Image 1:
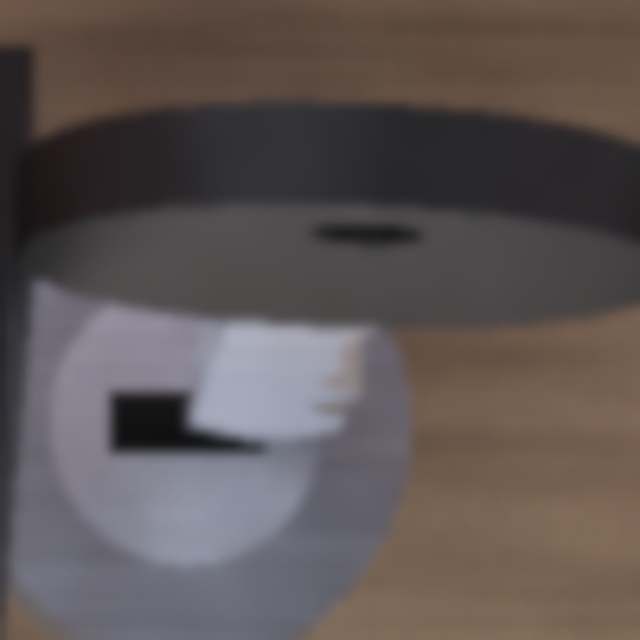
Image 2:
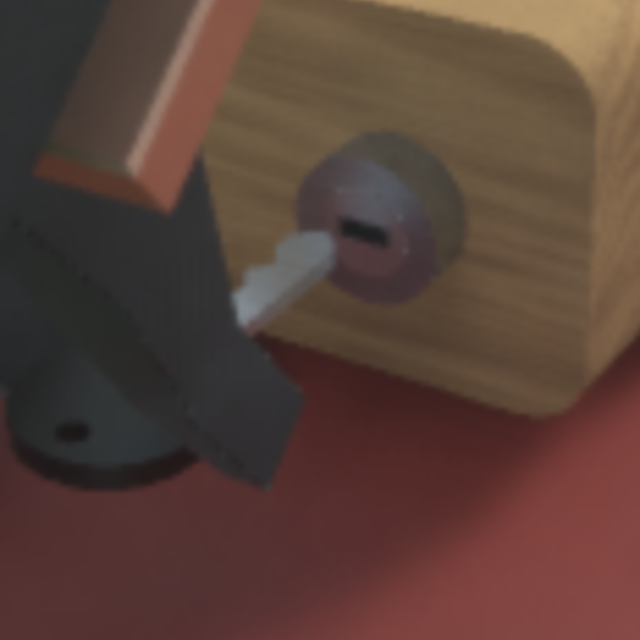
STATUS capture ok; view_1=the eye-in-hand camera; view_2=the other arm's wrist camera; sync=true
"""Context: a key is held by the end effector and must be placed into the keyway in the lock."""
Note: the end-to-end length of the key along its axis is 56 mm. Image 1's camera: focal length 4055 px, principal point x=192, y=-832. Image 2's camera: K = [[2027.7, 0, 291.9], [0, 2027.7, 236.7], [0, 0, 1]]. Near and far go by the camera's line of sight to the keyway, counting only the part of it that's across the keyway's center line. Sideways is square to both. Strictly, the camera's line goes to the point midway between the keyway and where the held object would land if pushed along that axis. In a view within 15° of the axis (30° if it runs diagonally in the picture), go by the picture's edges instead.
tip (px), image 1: x=261, y=409
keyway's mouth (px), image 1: x=186, y=421
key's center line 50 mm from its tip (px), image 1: x=363, y=191
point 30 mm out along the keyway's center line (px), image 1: x=227, y=310
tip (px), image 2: x=324, y=240
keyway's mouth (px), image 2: x=364, y=232
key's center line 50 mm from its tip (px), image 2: x=82, y=437
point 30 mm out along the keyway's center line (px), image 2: x=232, y=341
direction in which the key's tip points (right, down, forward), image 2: [0.55, -0.44, 0.72]
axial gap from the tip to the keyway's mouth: 4.6 mm
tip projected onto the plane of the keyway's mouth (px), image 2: x=343, y=225
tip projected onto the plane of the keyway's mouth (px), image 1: x=254, y=424
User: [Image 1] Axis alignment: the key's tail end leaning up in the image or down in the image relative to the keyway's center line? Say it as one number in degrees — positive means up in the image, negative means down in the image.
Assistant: 0
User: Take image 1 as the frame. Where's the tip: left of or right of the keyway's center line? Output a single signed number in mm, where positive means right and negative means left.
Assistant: 3.2
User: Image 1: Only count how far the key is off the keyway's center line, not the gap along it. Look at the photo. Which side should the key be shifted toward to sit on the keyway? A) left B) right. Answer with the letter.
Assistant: A
